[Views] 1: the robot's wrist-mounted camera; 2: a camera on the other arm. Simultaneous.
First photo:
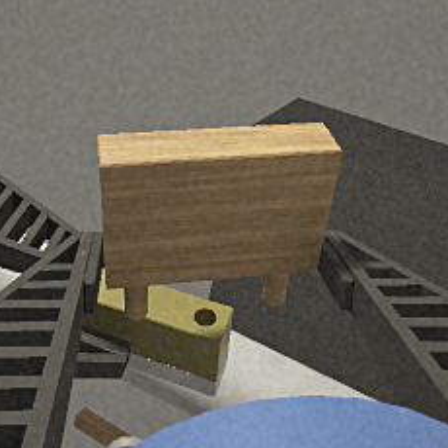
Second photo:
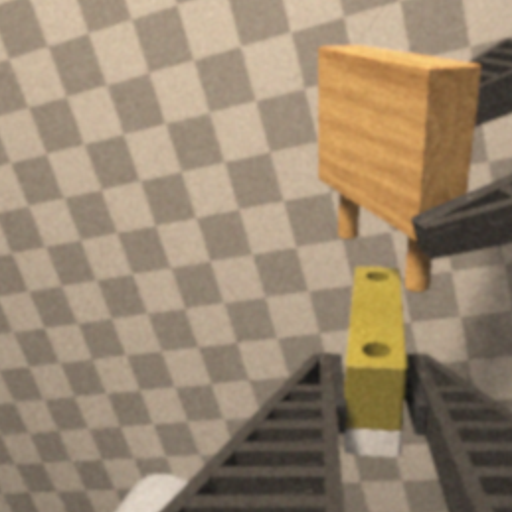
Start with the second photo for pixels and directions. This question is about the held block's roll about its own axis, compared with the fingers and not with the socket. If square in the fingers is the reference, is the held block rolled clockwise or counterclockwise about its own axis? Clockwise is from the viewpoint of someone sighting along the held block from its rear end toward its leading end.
Counterclockwise

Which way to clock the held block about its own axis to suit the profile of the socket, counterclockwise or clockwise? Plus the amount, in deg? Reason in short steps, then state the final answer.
Across its leading end, its midline runs from (369, 261) to (389, 257)
Matched to the socket, that would run from (368, 259) to (390, 260)
So it's rolled about 30° counterclockwise
Final answer: Clockwise, 30°

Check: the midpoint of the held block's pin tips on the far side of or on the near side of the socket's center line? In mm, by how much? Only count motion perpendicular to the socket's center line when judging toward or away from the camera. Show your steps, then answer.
The second photo: leading end at (379, 259), socket at (377, 308)
The first photo: leading end at (205, 305), socket at (142, 297)
Let g be the gap along the axis, d the offset away from the second photo's camera, and s the offset to the right in the second photo
s ≈ 0.1 mm
In the second photo it looks 13.1 mm out along the axis: 0.88 g + 0.48 d = 13.1
In the first photo it looks 16.7 mm across the axis (right is positive): 0.91 d - 0.42 s = 16.7
Solving: g = 4.9 mm, d = 18.4 mm
Final answer: Far side, 18.4 mm
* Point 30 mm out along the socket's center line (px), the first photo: (141, 214)
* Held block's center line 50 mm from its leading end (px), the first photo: (218, 148)
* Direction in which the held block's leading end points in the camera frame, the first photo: [-0.03, 0.84, 0.54]
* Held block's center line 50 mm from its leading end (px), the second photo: (387, 62)
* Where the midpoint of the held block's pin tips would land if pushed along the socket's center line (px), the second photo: (378, 276)
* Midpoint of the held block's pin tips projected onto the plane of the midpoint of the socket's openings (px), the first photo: (204, 318)

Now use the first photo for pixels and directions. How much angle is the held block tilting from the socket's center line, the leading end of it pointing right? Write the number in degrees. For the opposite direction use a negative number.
0
